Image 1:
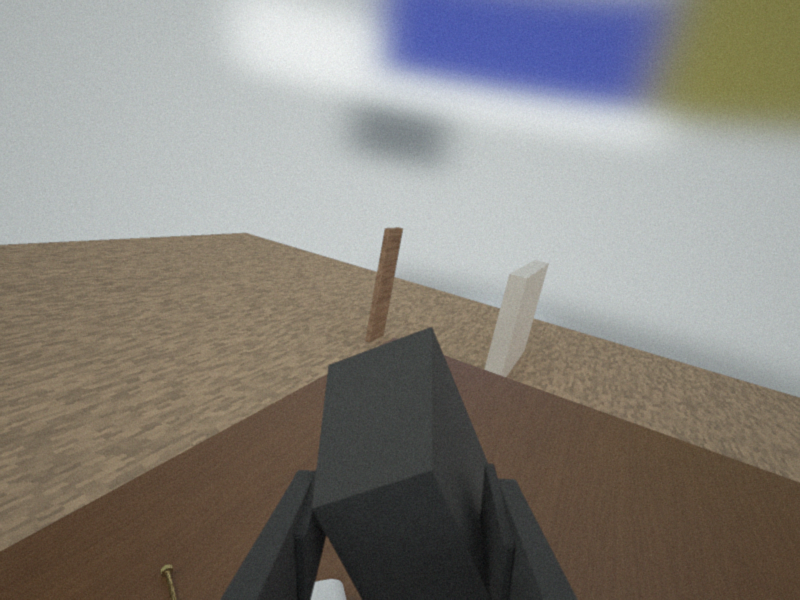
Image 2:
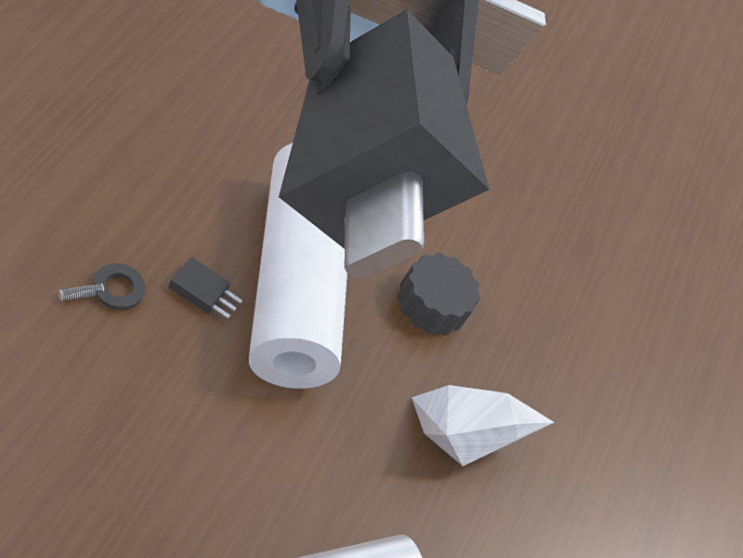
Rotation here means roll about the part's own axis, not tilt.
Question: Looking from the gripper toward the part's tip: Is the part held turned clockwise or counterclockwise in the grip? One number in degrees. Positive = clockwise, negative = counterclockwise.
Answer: -24

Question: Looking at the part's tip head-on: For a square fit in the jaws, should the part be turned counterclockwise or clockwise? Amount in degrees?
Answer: 24 degrees counterclockwise

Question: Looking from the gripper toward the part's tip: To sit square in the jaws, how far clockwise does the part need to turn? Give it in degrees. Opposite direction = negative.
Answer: +24

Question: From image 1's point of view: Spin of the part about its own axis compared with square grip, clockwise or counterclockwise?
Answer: Counterclockwise

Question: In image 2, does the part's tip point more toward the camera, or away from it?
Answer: Toward
